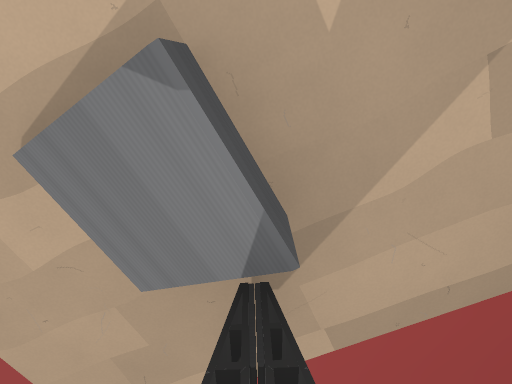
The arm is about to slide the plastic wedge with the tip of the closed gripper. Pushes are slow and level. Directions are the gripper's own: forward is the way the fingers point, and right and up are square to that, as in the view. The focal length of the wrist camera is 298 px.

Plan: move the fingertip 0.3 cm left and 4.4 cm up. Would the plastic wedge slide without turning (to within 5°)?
No
